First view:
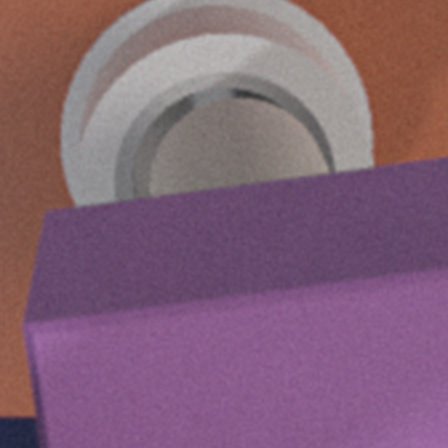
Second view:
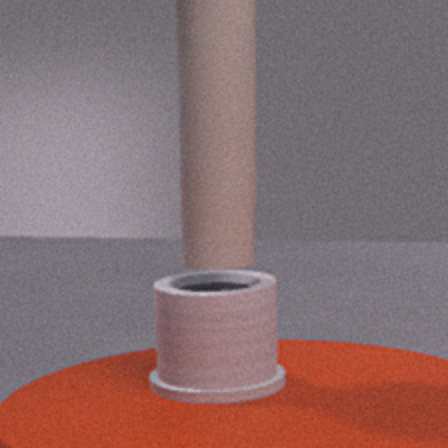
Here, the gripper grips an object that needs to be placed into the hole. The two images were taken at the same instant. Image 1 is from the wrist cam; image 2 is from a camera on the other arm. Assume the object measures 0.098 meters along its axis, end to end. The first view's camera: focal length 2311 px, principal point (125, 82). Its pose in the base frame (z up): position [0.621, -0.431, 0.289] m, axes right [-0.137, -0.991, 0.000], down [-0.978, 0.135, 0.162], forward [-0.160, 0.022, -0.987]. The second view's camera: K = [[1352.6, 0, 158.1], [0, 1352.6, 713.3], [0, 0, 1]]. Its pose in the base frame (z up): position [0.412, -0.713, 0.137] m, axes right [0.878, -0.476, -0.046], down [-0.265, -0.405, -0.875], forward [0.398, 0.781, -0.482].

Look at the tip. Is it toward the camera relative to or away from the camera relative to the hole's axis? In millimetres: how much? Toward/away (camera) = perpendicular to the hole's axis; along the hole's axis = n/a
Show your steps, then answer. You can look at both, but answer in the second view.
The second view: tip at (218, 262), hole at (214, 282)
The first view: tip at (238, 185), hole at (225, 181)
Let g be the gap along the axis, d the offset away from the second view's camera, and s the offset to the right in the second view
s ≈ 0.9 mm
In the second view it looks 4.2 mm out along the axis: 0.98 g + 0.19 d = 4.2
In the first view it looks 1.2 mm across the axis (right is positive): -0.83 d + 0.57 s = 1.2
Solving: g = 4.4 mm, d = -0.8 mm
Final answer: toward, 0.8 mm
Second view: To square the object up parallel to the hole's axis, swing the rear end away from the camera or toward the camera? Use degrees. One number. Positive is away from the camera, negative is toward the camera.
-1
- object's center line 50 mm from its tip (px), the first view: (267, 316)
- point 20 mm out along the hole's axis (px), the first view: (234, 228)
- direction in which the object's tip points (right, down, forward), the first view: [0.01, -0.14, 0.99]
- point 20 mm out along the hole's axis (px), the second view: (212, 190)
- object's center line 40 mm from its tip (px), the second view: (216, 70)
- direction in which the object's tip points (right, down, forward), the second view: [0.03, 0.88, 0.47]
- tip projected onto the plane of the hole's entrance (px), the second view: (218, 282)
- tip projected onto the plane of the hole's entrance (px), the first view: (236, 176)
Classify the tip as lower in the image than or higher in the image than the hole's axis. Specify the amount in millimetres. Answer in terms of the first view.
higher, 0.6 mm
